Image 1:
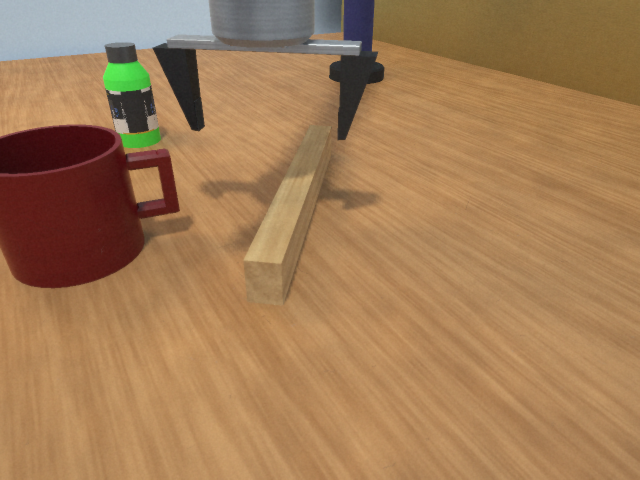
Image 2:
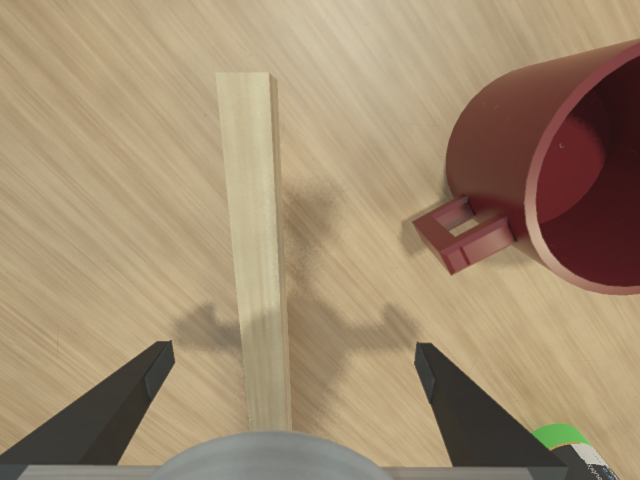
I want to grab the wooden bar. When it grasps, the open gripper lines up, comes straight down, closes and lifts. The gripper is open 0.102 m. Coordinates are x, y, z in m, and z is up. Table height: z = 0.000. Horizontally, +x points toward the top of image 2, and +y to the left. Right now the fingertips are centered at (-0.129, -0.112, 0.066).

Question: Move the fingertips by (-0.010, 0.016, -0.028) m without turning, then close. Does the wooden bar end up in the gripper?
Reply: No

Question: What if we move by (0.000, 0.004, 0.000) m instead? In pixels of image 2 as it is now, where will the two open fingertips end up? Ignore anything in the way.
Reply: (163, 351) and (405, 352)

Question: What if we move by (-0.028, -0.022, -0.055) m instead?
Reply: (253, 331) and (423, 332)

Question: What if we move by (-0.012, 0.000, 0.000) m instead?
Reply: (177, 374) and (412, 375)

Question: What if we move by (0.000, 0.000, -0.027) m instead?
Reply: (195, 316) and (400, 317)

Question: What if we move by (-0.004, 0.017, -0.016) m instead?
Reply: (153, 336) and (369, 337)

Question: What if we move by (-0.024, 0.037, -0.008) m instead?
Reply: (108, 382) and (327, 383)

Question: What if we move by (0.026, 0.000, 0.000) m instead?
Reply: (164, 296) and (421, 298)

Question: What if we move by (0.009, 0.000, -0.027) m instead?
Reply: (193, 301) and (402, 302)
